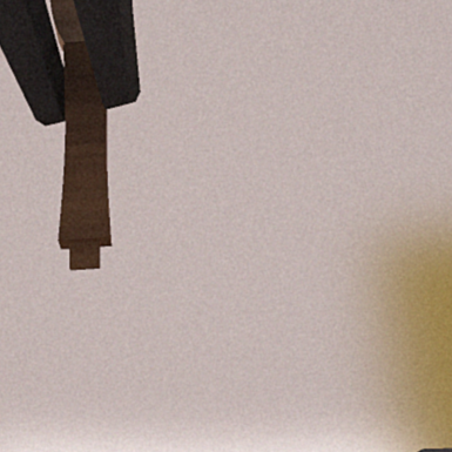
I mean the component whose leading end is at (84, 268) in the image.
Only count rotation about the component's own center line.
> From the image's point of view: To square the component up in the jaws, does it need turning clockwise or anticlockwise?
Anticlockwise

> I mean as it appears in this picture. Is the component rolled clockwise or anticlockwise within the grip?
Clockwise

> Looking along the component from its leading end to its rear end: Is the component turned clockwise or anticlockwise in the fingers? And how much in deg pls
16° clockwise

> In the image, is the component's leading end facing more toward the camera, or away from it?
Toward

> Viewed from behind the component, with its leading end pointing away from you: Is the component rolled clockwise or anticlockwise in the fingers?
Anticlockwise
